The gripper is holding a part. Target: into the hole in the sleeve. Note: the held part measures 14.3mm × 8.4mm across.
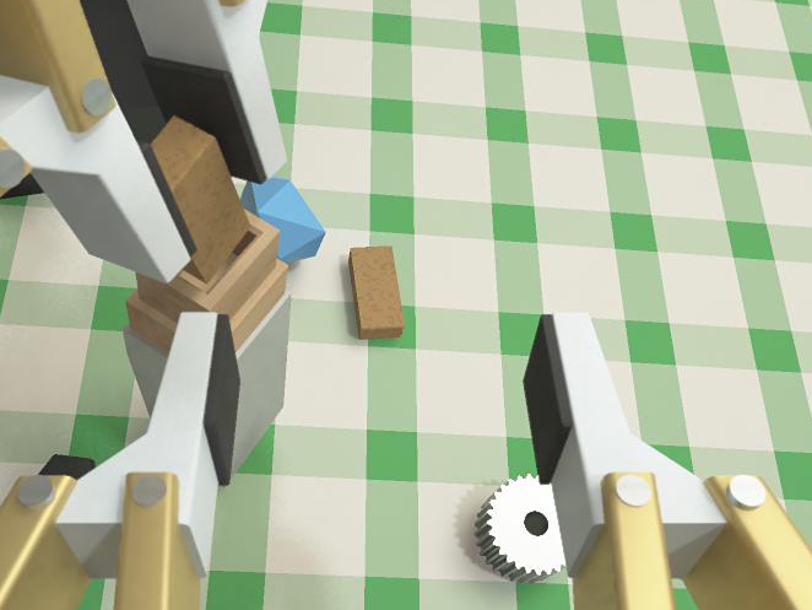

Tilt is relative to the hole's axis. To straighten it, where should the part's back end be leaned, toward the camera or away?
It should be leaned away from the camera.

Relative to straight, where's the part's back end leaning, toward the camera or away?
It's leaning toward the camera.

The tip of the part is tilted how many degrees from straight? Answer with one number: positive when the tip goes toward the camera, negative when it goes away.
-8.4°

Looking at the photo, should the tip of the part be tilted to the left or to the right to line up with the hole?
To the left.

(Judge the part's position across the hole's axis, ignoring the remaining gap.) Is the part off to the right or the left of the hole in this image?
The right

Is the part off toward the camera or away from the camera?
toward the camera
